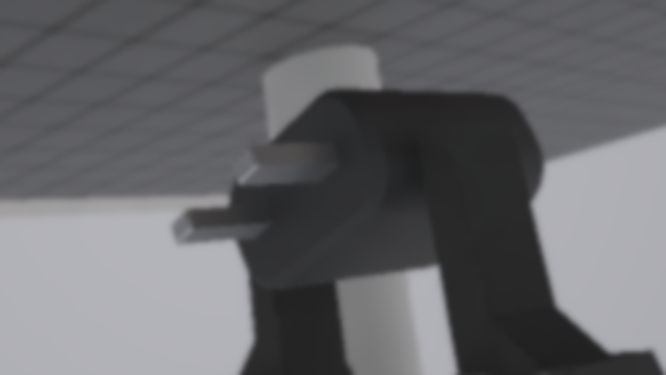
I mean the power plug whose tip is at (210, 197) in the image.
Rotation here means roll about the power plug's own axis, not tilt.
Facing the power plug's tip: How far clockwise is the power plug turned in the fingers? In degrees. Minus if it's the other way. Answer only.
-18
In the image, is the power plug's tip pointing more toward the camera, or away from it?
Toward
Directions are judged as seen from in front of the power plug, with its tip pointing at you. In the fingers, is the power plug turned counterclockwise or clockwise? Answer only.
Counterclockwise
